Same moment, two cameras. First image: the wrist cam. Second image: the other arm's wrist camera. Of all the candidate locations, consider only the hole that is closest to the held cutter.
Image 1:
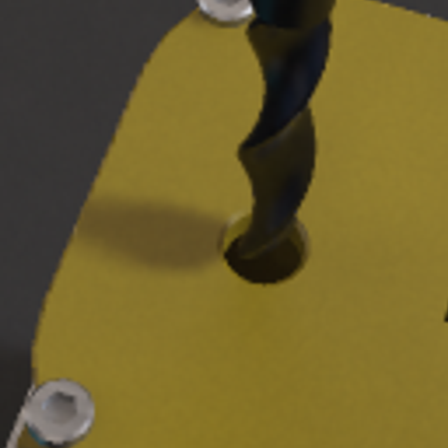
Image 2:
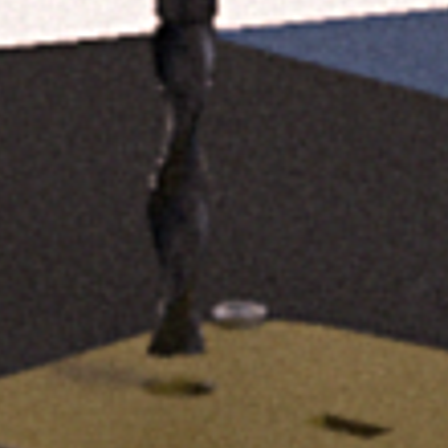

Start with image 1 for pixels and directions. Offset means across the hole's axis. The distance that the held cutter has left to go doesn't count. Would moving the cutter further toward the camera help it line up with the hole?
No
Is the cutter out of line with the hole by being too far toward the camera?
Yes
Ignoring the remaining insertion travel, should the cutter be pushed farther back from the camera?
Yes.
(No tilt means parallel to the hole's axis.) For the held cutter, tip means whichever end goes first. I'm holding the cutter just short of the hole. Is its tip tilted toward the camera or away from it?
Toward the camera.
